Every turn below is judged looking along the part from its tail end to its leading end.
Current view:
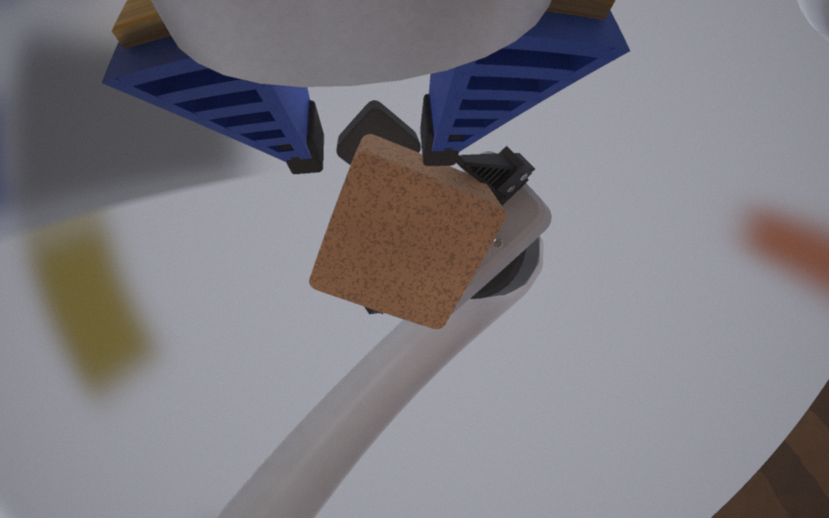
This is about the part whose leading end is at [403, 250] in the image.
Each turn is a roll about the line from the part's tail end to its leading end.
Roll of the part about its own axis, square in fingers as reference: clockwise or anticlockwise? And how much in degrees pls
19 deg clockwise
